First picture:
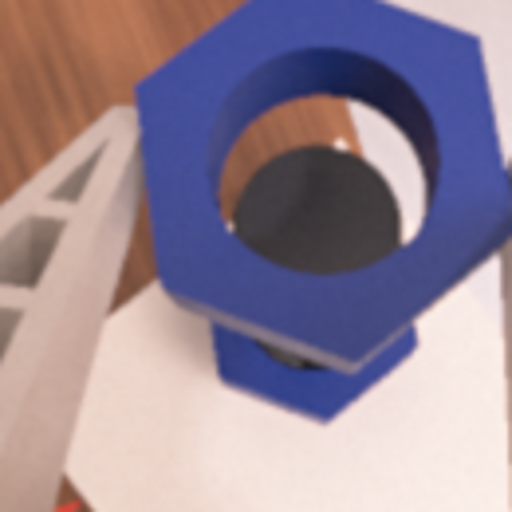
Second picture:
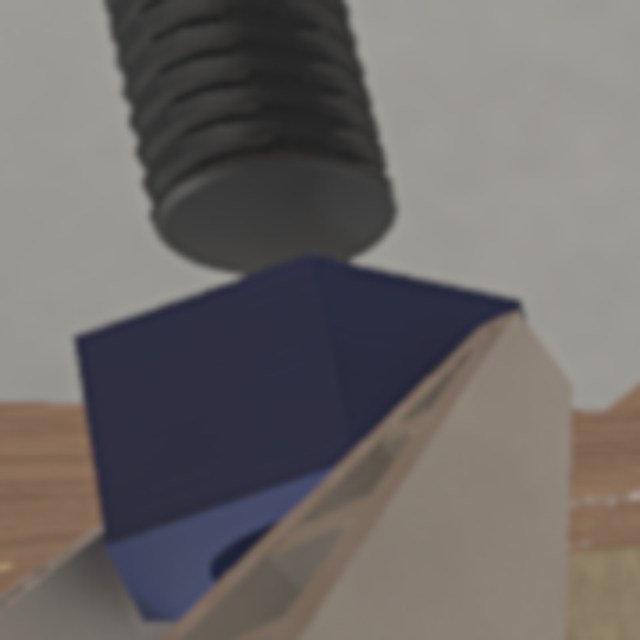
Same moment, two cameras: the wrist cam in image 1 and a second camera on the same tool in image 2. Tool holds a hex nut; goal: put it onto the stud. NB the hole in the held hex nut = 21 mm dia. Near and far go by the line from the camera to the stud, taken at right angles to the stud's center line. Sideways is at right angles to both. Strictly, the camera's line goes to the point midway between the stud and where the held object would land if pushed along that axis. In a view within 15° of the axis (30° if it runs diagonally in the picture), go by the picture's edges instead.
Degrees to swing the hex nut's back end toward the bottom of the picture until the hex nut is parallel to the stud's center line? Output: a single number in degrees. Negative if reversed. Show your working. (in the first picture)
Leading end at (321, 195)
10 mm back along its center line: (322, 175)
If it were straight, that would be at (324, 170)
The difference has a component of 4.5 px toward the bottom of the picture
At about 10.24 px/mm, that's 4.5 / 10.24 = 0.4 mm
Its back end leans asin(0.4 / 10) = 2° that way, so its leading end points toward the top of the picture
Answer: -2
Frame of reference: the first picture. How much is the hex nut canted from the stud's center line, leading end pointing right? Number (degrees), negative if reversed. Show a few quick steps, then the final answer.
Leading end at (321, 195)
10 mm back along its center line: (322, 175)
If it were straight, that would be at (324, 170)
The difference has a component of 1.6 px left
At about 10.58 px/mm, that's 1.6 / 10.58 = 0.2 mm
Its back end leans asin(0.2 / 10) = 1° that way, so its leading end points right
Answer: 1
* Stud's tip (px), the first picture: (318, 225)
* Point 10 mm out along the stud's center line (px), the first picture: (320, 204)
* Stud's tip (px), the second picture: (282, 226)
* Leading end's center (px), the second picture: (316, 366)
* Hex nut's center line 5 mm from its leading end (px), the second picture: (327, 419)
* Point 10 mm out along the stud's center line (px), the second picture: (306, 327)
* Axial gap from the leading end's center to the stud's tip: 13.7 mm
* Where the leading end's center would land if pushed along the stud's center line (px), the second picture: (283, 226)
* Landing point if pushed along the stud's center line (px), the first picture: (318, 224)
